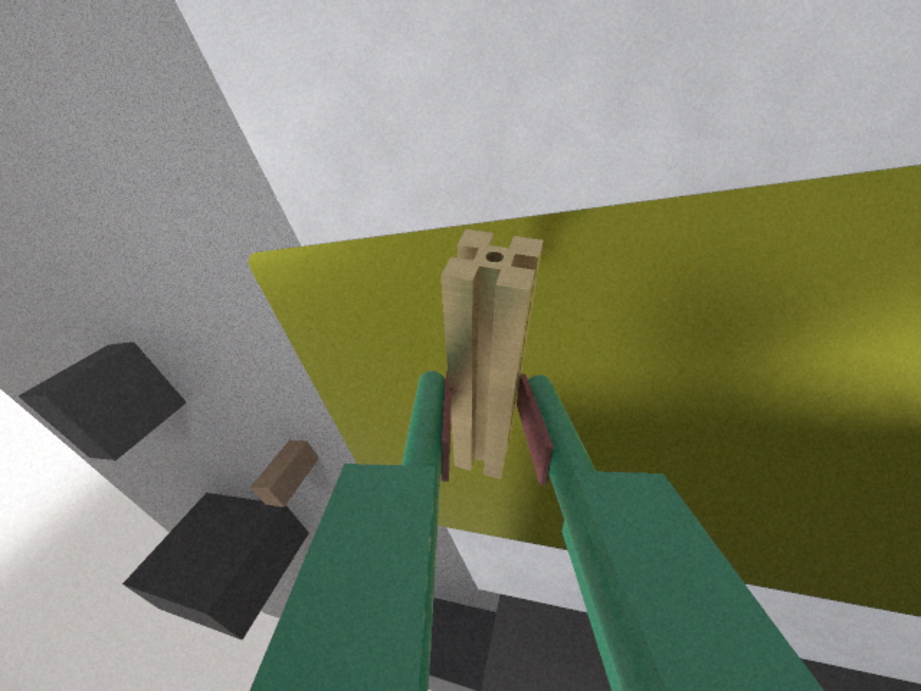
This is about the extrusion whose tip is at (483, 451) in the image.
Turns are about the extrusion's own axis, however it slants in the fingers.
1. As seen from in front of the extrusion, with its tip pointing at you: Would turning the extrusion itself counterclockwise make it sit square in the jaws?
No
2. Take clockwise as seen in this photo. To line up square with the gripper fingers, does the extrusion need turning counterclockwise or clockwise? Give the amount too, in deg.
Counterclockwise, 16°
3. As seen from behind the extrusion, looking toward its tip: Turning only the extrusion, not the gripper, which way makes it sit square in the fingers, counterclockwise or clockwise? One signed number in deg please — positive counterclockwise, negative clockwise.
16
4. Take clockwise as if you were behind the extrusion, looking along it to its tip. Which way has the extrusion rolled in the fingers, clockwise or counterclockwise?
Clockwise
